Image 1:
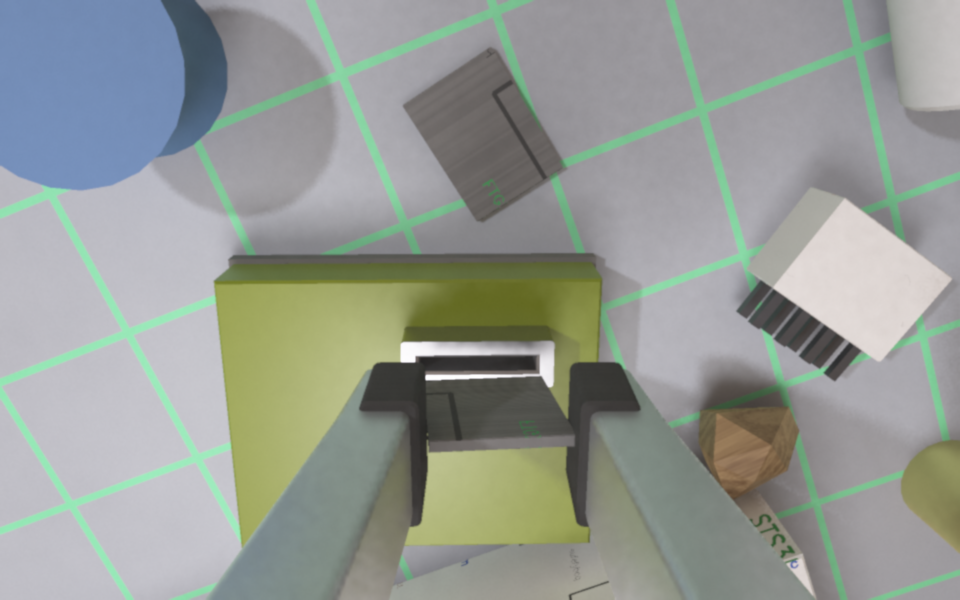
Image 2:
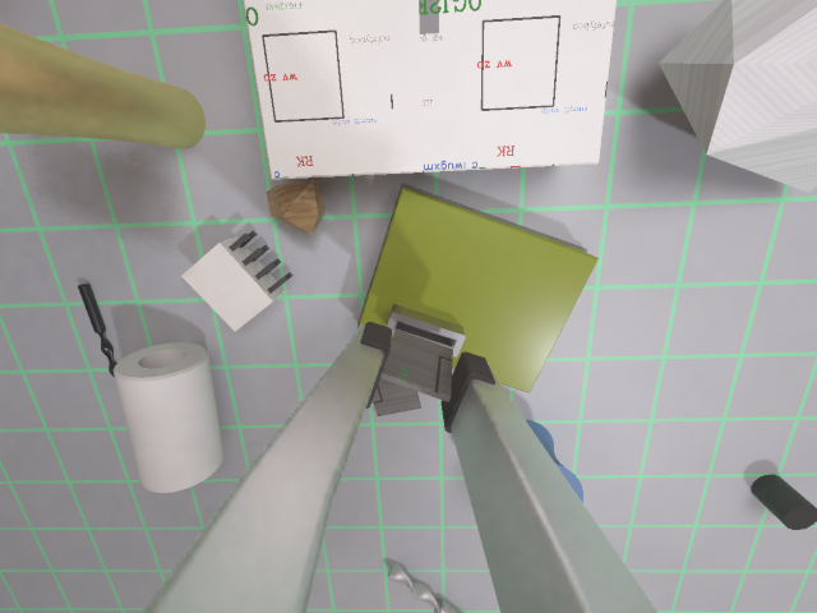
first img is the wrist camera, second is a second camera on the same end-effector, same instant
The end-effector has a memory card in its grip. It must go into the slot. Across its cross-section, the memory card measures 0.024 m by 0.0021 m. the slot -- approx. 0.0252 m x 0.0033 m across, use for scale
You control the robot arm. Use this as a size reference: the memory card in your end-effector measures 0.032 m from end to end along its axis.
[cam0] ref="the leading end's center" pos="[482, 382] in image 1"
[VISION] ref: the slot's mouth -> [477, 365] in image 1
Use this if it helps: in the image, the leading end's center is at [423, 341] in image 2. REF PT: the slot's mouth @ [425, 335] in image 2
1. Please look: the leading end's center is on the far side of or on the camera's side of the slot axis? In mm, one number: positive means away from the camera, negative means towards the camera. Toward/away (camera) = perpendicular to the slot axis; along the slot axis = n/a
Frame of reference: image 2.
-0.9
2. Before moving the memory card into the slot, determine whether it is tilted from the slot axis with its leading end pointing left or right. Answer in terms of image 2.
Right
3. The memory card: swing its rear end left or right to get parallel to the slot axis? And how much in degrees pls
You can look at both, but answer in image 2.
Right, 6 degrees
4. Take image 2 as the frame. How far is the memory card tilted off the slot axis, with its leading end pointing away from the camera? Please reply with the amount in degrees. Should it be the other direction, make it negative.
-3
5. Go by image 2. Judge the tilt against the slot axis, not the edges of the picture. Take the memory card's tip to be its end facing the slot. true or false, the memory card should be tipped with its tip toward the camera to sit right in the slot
false
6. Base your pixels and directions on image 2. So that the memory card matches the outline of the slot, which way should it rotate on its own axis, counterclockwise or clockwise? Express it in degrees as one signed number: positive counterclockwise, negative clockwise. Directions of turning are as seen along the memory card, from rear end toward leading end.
0
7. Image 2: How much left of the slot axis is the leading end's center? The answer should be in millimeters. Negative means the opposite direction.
0.6
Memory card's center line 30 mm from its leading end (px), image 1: [501, 439]
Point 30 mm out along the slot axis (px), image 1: [481, 428]
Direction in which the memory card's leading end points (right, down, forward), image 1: [-0.10, -0.20, 0.97]
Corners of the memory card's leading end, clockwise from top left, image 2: [395, 328], [453, 349], [451, 353], [394, 333]
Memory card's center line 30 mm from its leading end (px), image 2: [415, 384]
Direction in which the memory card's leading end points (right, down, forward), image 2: [0.13, -0.38, 0.92]
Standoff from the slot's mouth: 8.0 mm
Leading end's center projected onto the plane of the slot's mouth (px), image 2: [423, 333]
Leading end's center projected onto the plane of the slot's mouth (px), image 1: [481, 367]
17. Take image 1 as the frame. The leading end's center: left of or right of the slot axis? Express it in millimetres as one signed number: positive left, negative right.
-0.8
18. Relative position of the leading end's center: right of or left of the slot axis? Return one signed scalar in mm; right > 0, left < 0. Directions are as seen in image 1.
0.8
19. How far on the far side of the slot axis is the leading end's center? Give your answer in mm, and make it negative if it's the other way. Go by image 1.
0.6
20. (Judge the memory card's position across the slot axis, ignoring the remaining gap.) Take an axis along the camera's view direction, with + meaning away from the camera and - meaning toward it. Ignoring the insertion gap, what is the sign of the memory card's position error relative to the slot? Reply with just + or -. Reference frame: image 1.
+
